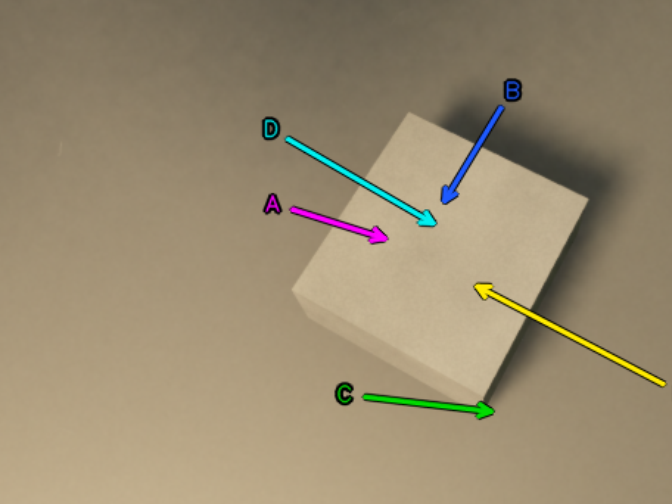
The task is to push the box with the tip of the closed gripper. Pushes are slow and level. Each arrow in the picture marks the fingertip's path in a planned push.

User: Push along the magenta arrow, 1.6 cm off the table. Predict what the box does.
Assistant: It slides along with almost no turn.
